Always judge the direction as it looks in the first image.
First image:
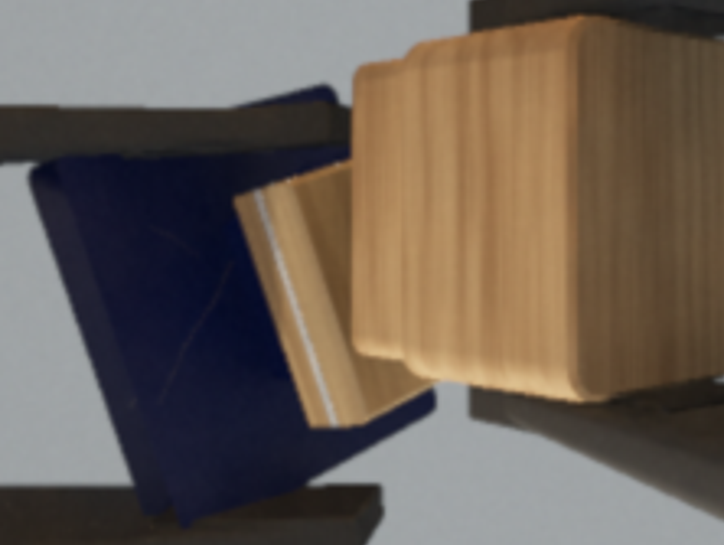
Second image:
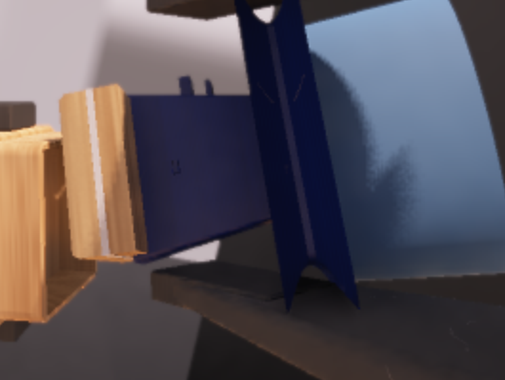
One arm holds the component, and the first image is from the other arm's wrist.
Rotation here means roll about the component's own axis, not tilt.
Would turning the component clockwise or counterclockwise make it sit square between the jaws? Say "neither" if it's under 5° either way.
clockwise
